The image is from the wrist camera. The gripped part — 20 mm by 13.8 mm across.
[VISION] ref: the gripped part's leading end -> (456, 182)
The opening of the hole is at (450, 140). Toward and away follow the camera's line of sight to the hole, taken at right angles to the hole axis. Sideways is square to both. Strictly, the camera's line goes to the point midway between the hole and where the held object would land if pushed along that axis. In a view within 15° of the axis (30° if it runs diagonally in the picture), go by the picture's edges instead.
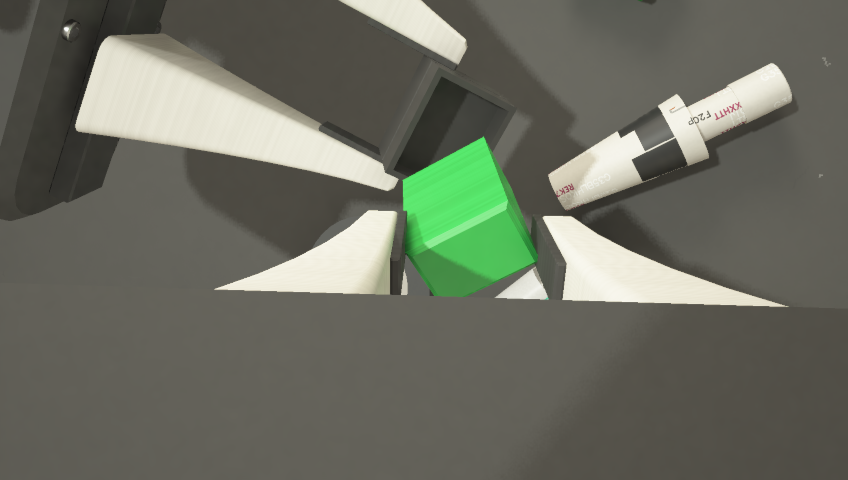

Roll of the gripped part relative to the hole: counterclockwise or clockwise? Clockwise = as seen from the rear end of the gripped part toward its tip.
Clockwise

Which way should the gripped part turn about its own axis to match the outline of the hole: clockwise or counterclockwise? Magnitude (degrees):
33° counterclockwise

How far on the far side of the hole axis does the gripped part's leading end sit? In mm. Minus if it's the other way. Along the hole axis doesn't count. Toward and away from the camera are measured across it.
+4.7

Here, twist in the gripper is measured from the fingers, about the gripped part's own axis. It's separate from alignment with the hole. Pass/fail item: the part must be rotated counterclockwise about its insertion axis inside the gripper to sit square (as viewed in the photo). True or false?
False

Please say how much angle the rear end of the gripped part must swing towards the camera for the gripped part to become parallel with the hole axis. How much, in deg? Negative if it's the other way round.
+1

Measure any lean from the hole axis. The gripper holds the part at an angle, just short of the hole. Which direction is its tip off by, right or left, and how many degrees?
Right, 7 degrees

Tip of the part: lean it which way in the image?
Left
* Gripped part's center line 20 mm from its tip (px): (466, 224)
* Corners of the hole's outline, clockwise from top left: (441, 76), (508, 111), (459, 199), (393, 169)
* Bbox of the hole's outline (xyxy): [393, 76, 508, 199]
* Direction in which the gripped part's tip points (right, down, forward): [-0.04, -0.49, 0.87]
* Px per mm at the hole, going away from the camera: 4.0
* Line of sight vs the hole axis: 19°
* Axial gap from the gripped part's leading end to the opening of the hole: 12.6 mm
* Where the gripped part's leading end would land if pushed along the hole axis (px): (447, 164)
